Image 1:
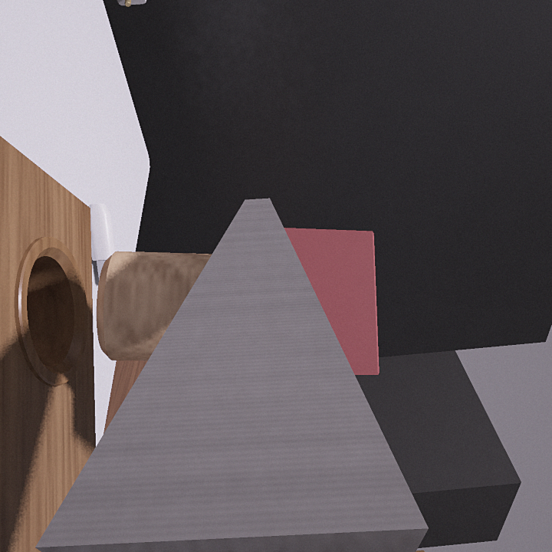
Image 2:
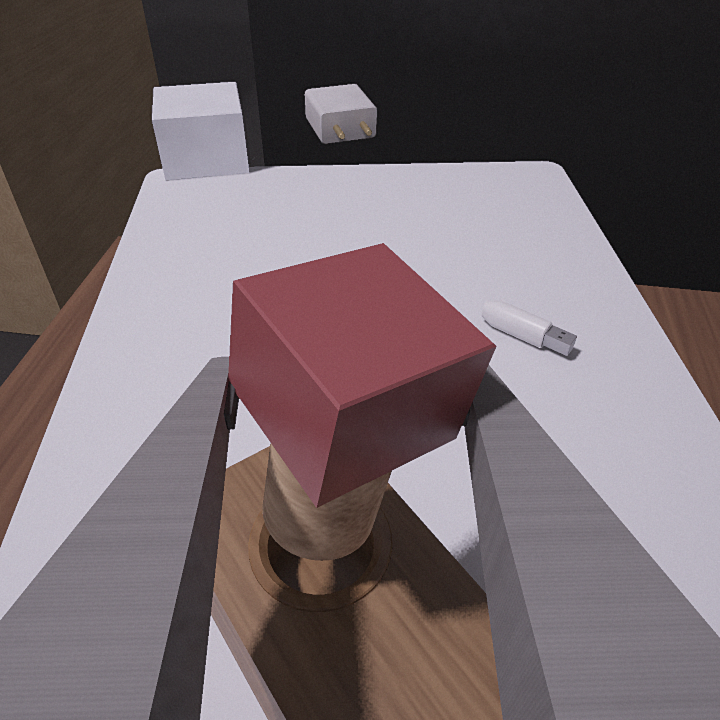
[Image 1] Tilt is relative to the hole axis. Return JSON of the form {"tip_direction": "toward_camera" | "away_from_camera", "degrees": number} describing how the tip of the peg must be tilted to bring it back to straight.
{"tip_direction": "away_from_camera", "degrees": 7}

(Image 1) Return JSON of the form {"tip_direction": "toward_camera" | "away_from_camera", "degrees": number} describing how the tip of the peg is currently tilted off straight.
{"tip_direction": "toward_camera", "degrees": 7}

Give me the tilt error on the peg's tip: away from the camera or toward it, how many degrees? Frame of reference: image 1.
Toward the camera, 7°

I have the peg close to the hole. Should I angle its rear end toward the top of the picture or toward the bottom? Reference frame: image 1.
Top

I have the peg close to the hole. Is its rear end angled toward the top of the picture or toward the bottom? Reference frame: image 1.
Bottom

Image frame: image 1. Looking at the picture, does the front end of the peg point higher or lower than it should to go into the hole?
higher
